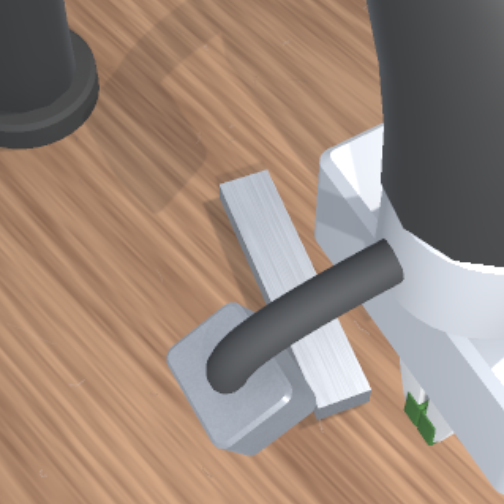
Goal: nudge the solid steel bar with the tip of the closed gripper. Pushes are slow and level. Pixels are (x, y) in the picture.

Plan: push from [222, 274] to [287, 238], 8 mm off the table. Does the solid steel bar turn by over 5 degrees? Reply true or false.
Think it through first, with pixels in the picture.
In the picture, it goes mostly right.
The center of mass is at [290, 288].
The push's line passes above the center of mass.
Pushing right, above the center of mass, turns it clockwise.
Answer: true
